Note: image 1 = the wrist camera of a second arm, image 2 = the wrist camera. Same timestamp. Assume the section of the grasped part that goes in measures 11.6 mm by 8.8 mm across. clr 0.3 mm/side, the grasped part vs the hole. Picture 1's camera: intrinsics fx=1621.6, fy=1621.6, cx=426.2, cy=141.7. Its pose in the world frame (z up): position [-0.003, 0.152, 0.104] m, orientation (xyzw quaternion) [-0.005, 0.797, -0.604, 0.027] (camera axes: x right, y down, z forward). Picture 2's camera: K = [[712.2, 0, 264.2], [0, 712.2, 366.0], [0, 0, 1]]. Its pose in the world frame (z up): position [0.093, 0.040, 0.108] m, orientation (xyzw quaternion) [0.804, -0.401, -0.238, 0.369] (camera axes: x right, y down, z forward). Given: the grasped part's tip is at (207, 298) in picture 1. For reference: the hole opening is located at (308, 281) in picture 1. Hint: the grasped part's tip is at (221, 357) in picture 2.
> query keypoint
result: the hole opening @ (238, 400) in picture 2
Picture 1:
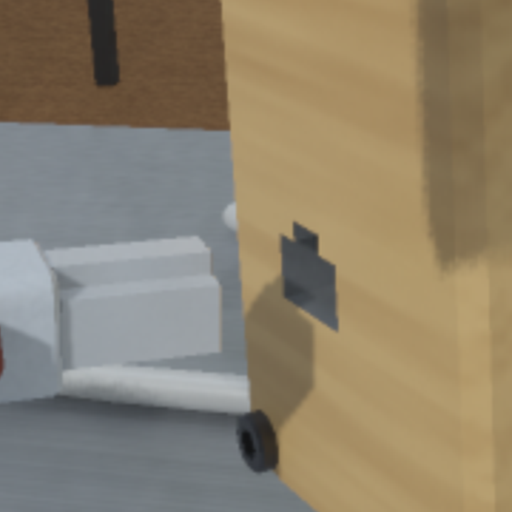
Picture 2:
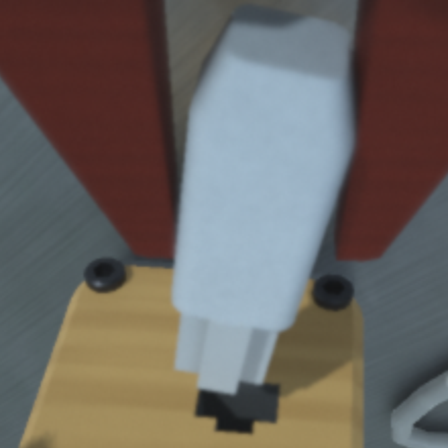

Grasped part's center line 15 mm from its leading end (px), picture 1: (48, 315)
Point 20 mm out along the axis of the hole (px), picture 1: (120, 326)
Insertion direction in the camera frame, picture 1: [0.86, -0.17, 0.49]
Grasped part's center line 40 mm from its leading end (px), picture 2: (275, 105)
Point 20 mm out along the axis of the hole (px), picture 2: (236, 308)
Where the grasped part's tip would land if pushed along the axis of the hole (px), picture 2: (223, 407)
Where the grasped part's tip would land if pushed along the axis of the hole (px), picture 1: (316, 272)
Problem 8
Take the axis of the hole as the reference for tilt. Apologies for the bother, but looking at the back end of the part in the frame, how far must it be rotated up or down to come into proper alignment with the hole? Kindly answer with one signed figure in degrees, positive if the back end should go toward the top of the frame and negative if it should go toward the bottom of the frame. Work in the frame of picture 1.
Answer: -7°
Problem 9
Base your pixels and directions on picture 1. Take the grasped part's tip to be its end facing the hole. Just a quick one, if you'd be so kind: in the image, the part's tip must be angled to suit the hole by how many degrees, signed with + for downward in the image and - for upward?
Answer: -7°
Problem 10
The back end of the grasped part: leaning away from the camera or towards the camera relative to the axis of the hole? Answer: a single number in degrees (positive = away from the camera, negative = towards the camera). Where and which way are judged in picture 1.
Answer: +7
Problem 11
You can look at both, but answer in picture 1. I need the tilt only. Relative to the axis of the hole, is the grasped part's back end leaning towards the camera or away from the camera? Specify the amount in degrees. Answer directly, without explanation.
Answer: Away, 7 degrees
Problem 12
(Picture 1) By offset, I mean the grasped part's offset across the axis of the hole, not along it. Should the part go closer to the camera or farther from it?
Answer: Farther
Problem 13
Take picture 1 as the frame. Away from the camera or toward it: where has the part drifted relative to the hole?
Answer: Toward it
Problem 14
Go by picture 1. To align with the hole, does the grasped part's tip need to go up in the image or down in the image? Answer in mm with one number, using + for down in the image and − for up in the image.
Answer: +1
